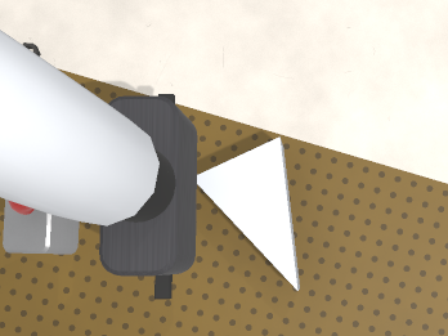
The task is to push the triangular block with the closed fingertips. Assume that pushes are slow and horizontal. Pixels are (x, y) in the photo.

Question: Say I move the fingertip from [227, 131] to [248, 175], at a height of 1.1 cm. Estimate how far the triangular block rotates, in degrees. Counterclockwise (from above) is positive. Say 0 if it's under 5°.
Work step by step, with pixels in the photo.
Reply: In the photo, it goes mostly down.
The center of mass is at [259, 204].
The push's line passes through the center of mass.
Pushing down, through the center of mass, slides it with almost no turn.
Answer: 0
